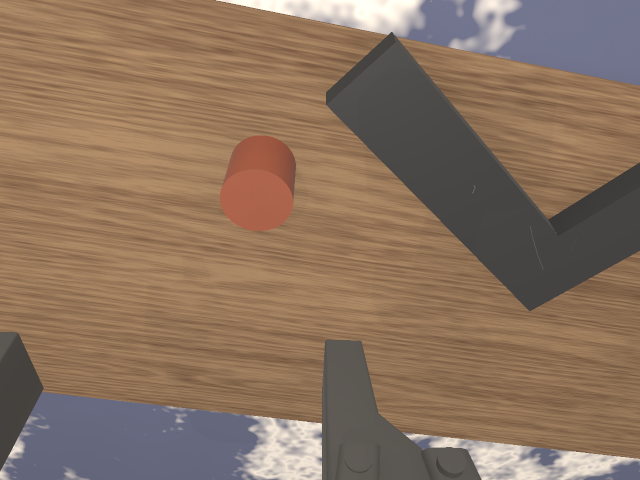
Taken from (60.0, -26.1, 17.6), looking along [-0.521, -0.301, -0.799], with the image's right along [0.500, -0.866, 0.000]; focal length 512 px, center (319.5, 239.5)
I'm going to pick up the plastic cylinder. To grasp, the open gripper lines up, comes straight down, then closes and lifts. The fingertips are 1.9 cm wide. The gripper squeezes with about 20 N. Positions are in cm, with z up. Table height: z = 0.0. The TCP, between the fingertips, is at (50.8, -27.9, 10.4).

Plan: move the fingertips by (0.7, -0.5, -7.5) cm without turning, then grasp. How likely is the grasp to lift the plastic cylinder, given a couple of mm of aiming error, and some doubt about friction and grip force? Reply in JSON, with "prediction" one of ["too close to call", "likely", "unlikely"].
{"prediction": "unlikely"}

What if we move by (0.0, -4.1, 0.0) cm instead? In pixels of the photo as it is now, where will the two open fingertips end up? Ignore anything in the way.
(210, 418) and (470, 424)

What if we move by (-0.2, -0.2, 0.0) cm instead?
(39, 370) and (325, 377)
